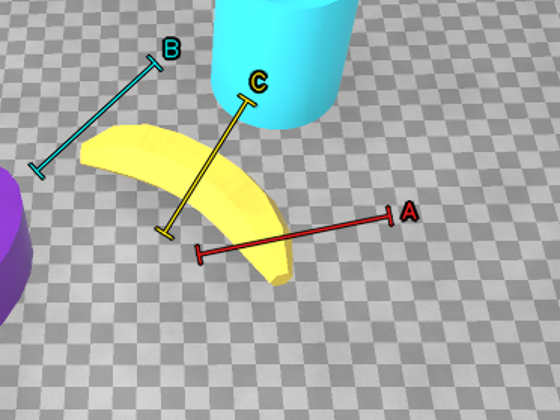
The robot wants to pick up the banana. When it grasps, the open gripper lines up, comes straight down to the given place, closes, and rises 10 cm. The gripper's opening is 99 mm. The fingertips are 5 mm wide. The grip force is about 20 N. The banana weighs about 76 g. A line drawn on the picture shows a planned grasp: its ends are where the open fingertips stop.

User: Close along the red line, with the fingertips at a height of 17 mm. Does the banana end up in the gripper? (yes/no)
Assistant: no
